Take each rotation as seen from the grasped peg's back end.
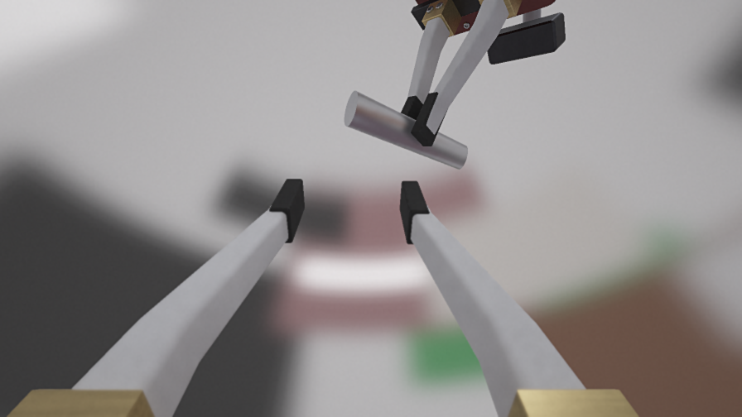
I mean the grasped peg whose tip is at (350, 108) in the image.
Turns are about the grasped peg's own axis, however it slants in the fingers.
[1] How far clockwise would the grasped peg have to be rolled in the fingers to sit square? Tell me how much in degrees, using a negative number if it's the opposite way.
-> 6

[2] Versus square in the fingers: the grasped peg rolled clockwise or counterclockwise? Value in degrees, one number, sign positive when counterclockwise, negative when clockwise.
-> 6
